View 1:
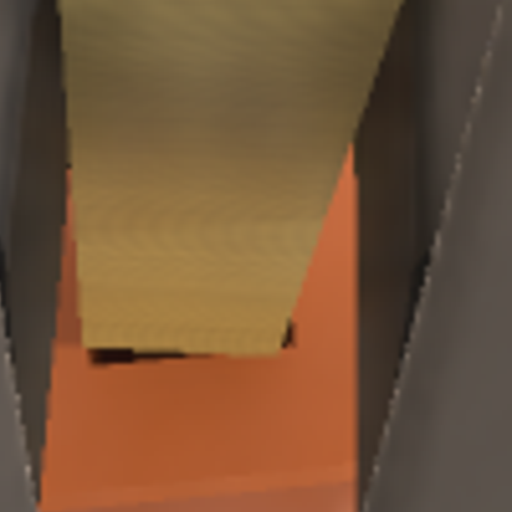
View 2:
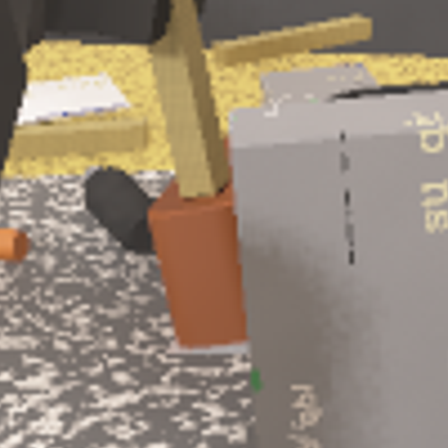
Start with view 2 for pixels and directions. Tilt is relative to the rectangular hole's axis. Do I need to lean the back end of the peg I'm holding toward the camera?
No.
